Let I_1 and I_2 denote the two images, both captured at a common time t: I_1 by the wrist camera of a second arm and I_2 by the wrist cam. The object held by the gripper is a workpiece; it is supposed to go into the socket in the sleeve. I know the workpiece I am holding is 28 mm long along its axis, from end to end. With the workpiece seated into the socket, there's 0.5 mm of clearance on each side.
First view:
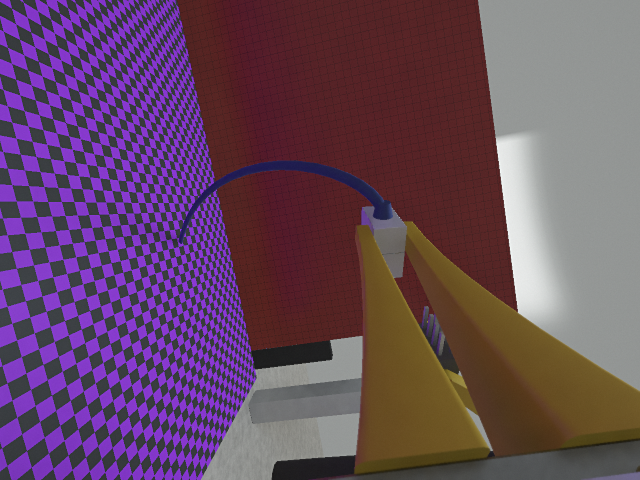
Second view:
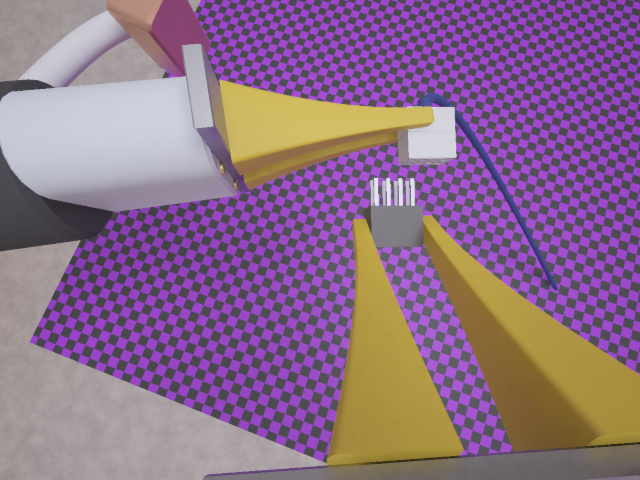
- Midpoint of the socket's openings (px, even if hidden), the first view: (380, 264)
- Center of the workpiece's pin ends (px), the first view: (440, 318)
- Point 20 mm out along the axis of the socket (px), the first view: (378, 299)
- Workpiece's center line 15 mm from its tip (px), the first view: (435, 346)
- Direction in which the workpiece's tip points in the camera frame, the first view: [-0.04, -0.89, -0.45]
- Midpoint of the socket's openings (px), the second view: (426, 161)
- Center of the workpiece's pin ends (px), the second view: (391, 179)
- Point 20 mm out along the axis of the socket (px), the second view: (428, 203)
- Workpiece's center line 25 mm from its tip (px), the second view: (392, 240)
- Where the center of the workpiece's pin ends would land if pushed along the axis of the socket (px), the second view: (390, 150)
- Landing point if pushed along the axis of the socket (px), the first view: (444, 294)
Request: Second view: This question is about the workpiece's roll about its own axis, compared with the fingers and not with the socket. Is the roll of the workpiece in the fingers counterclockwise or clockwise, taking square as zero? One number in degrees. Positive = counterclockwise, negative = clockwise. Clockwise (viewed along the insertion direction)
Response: -5.4
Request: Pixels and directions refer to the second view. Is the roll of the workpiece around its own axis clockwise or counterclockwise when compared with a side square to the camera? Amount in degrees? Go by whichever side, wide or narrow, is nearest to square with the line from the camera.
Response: Clockwise, 20.3°
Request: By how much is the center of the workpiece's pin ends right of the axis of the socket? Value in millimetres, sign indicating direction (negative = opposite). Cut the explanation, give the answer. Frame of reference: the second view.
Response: -15.3
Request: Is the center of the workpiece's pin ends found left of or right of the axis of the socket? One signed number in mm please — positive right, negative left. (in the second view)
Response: -15.3
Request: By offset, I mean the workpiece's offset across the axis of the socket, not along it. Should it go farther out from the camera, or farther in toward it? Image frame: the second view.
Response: Farther out from the camera, 27.1 mm.
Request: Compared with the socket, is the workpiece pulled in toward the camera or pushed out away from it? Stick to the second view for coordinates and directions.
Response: Pulled in
